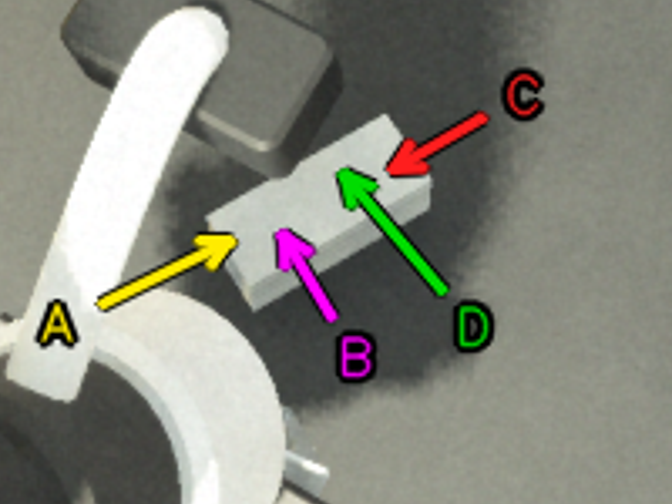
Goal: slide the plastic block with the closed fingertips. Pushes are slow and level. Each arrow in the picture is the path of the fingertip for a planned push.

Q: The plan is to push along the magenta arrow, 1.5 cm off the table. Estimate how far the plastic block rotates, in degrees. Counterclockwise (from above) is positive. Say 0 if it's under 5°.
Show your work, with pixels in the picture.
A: The push goes from (331, 316) to (283, 235).
In the picture, it goes mostly up.
The center of mass is at (320, 212). Projected to the push's height, it's at (319, 207).
The push's line passes left of the center of mass.
Pushing up, left of the center of mass, turns it clockwise.
Answer: -35
